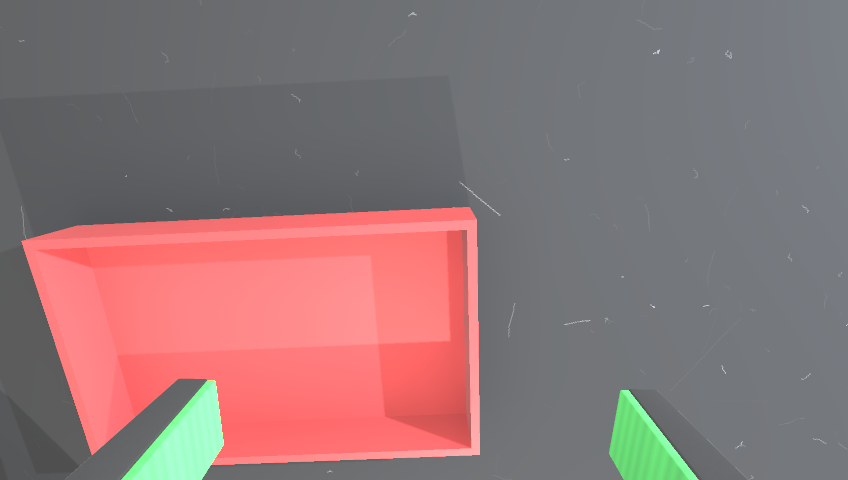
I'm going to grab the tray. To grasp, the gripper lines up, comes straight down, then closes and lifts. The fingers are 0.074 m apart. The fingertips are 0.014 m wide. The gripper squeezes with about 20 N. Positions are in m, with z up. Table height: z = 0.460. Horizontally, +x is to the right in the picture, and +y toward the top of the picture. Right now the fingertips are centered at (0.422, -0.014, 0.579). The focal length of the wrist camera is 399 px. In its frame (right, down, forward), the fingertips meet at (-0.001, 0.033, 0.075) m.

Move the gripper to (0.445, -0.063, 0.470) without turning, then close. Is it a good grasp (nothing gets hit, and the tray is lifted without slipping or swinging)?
Yes

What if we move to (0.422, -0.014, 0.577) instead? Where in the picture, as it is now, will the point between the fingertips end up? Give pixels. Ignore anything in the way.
(417, 411)

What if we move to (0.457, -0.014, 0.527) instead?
(532, 302)

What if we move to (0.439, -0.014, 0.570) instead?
(498, 387)

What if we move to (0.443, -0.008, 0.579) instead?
(528, 390)
